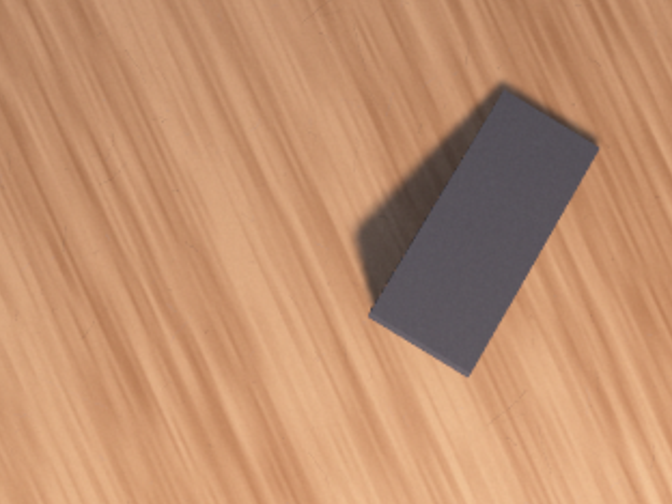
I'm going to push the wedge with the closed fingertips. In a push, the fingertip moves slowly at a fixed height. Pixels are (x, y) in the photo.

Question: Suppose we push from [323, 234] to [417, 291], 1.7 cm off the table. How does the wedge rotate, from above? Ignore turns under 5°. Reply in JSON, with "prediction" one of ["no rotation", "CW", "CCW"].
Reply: {"prediction": "CCW"}
